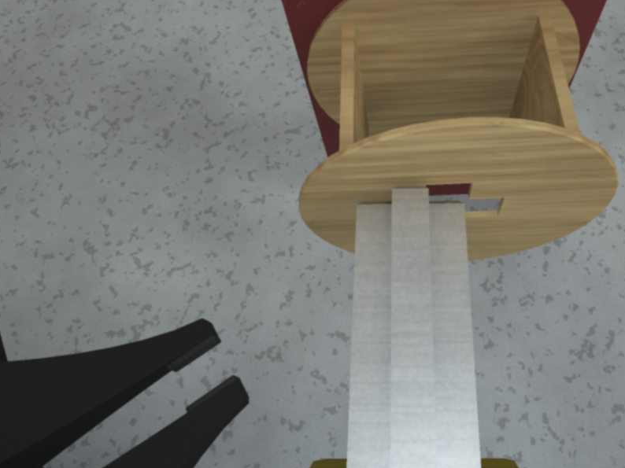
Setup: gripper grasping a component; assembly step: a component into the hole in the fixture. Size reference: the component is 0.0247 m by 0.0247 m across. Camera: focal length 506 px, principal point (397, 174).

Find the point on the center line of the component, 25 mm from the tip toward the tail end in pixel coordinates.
(411, 312)

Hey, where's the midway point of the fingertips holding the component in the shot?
(413, 466)

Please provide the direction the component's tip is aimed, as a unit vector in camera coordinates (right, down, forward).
[0.00, -0.90, 0.44]

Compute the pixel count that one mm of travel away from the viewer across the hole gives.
1.7

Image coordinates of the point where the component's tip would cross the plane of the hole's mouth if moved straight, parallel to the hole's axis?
(410, 202)

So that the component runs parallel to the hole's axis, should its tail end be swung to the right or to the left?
Right

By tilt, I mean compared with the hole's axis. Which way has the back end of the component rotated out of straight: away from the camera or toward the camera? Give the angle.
Away from the camera, 3°

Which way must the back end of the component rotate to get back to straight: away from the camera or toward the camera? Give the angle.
Toward the camera, 3°

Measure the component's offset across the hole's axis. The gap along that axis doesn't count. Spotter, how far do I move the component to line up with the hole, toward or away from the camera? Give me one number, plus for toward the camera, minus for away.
-5.4 mm

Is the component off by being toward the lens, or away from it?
Toward the lens, 5.4 mm.

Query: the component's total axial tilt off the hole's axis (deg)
4
